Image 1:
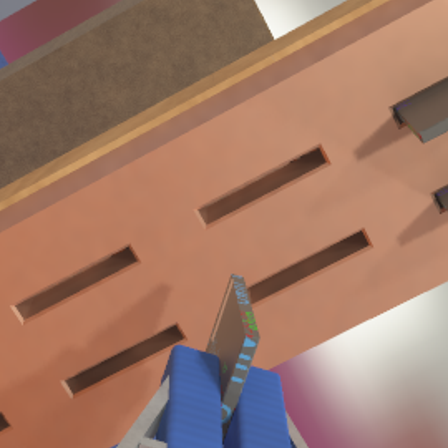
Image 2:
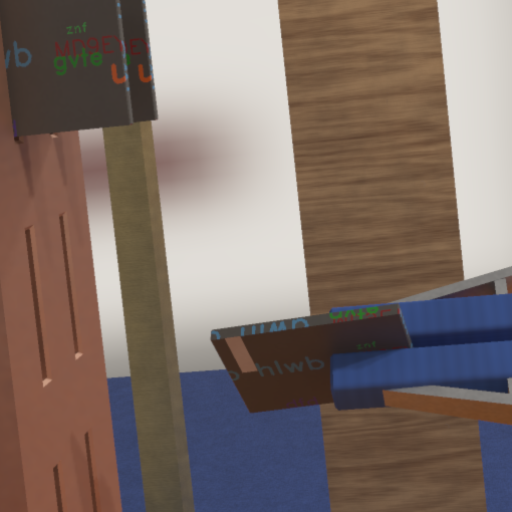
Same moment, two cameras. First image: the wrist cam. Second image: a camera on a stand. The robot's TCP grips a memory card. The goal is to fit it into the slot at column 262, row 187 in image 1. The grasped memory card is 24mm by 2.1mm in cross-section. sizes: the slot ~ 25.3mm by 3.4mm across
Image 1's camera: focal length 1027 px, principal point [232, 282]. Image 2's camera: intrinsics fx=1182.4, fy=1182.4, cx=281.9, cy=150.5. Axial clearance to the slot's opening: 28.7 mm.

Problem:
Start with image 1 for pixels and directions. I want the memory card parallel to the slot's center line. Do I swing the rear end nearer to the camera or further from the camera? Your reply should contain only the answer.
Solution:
Further
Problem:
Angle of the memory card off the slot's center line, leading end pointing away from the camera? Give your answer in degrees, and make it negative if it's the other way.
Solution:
+5
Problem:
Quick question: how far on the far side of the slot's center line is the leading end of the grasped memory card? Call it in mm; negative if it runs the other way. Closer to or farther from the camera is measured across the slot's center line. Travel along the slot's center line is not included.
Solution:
+17.6
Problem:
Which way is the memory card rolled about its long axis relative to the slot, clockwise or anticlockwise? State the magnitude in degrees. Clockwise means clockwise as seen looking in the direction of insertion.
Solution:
43° anticlockwise
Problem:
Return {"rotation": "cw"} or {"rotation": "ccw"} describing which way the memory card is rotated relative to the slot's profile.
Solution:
{"rotation": "ccw"}
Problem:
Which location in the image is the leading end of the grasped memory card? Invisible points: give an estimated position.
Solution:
[214, 342]
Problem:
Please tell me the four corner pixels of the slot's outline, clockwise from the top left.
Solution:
[197, 210], [319, 147], [327, 163], [206, 226]
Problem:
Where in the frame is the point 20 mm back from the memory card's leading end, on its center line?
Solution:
[220, 385]
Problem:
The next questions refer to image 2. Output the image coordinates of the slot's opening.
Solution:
[38, 305]
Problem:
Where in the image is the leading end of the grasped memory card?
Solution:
[230, 373]
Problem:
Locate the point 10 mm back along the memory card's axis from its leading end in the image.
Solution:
[286, 365]
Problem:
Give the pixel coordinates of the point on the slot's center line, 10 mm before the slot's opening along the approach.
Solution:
[96, 300]
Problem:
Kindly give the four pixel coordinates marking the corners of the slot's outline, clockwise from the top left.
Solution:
[26, 231], [33, 228], [50, 377], [44, 382]
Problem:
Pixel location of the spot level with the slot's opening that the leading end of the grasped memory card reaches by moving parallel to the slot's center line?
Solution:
[71, 385]
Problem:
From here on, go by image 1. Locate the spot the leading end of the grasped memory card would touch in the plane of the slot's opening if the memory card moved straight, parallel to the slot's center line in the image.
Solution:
[213, 281]
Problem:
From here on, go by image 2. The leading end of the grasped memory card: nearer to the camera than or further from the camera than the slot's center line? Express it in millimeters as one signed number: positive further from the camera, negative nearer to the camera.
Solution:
+15.2
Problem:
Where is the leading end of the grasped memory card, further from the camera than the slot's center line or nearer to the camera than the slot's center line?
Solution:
Further
